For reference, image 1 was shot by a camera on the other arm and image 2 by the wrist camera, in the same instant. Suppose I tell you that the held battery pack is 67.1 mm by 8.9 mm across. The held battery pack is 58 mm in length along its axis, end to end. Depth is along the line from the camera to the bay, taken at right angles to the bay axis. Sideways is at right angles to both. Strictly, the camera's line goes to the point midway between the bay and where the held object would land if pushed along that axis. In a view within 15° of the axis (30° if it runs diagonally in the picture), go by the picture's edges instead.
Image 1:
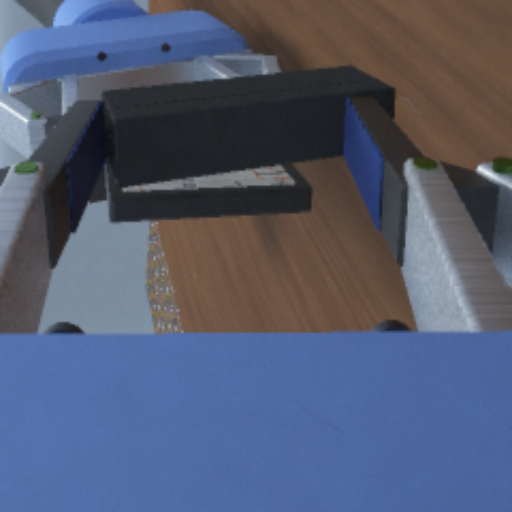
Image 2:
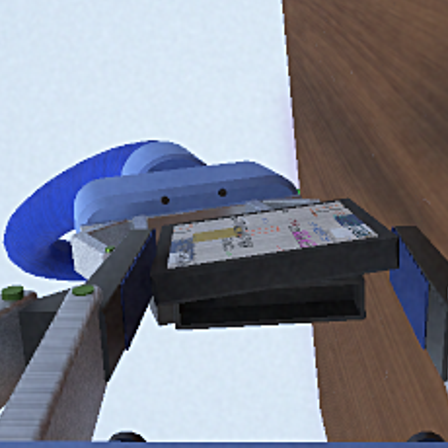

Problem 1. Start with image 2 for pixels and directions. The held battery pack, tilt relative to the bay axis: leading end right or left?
Left
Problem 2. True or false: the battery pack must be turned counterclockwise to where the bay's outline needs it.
False
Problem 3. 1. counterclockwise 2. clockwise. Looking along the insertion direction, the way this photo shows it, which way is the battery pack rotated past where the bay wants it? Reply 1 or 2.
1
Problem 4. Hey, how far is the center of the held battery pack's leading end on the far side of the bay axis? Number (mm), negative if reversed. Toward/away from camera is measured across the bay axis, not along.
-38
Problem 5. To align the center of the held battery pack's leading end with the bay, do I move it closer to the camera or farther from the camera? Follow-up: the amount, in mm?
Farther, 38 mm
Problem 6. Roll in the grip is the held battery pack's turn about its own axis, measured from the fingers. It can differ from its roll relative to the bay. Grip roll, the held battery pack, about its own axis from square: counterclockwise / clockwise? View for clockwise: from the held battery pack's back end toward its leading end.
Counterclockwise
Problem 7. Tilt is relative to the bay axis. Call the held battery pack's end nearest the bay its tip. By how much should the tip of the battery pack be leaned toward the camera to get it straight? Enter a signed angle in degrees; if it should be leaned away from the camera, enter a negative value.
3°
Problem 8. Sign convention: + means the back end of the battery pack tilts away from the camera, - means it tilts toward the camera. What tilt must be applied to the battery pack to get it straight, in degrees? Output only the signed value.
+3
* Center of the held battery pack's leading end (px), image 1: (214, 206)
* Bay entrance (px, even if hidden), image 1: (234, 106)
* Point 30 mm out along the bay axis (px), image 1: (205, 78)
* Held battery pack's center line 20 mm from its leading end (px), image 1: (203, 183)
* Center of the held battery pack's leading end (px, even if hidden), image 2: (257, 222)
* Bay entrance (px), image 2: (269, 304)
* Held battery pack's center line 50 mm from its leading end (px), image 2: (274, 264)
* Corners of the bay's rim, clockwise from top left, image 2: (177, 294), (359, 283), (359, 315), (180, 325)
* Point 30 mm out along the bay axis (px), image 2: (271, 341)
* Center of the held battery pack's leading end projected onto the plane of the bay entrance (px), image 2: (257, 212)
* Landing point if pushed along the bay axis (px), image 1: (227, 226)
